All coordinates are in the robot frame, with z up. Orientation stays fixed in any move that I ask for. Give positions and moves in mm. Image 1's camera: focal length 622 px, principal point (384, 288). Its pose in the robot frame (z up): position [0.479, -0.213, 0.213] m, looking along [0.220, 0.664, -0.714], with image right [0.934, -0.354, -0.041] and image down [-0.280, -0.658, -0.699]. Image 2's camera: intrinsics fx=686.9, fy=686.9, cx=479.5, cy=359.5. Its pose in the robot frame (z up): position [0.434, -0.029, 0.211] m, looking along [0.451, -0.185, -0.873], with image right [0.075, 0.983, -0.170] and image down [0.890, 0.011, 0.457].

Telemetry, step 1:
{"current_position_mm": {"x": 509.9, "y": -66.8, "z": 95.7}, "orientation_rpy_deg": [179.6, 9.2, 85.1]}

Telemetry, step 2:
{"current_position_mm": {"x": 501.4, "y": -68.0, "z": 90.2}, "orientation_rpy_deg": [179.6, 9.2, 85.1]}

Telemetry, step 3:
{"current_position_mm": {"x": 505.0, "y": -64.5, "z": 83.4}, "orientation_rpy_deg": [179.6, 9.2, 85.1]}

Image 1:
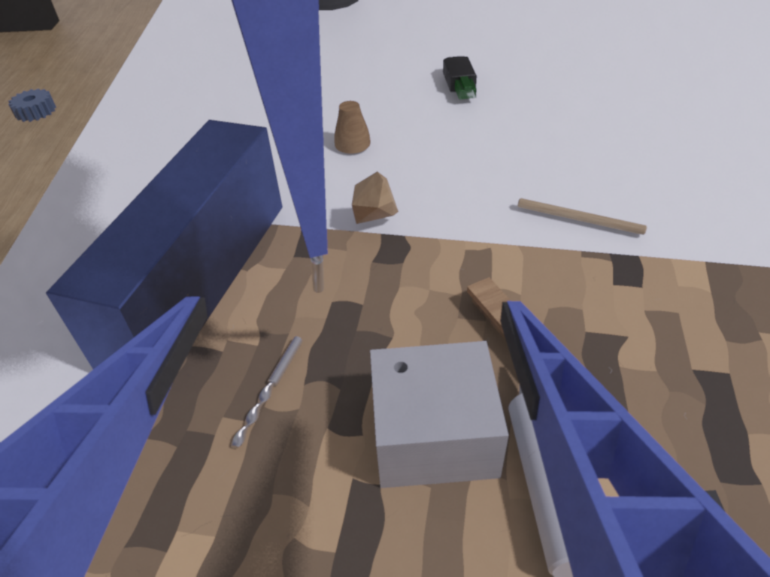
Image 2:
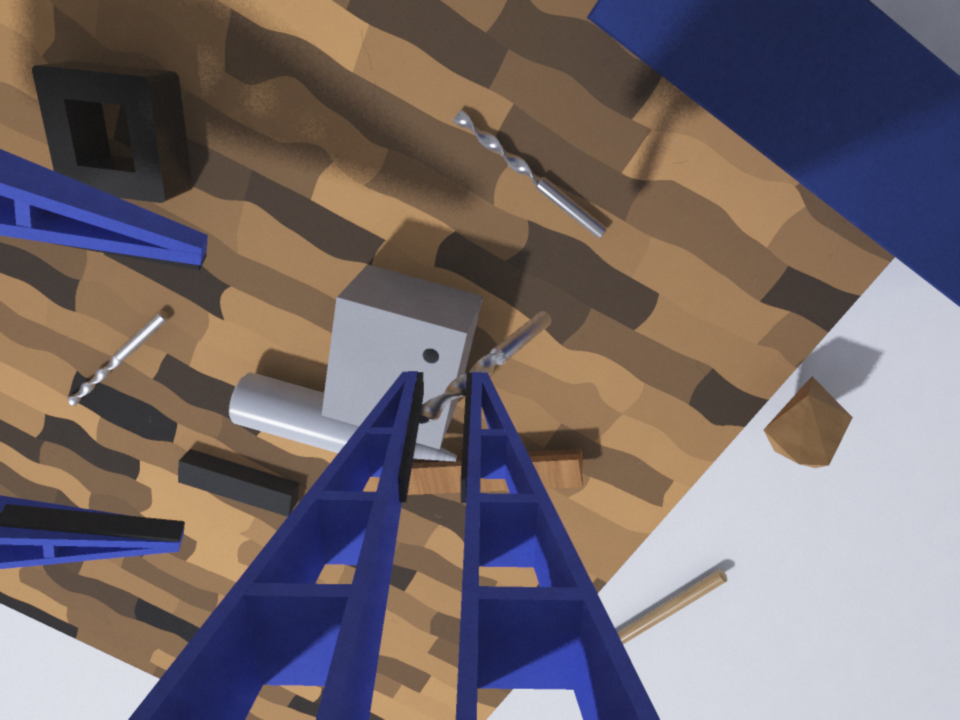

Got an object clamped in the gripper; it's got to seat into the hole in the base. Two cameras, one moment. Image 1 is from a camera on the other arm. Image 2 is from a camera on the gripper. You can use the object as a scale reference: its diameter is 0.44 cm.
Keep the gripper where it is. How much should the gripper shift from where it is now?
{"x": 0.0, "y": 0.0, "z": 0.0}

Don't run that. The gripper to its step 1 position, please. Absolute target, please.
{"x": 509.9, "y": -66.8, "z": 95.7}
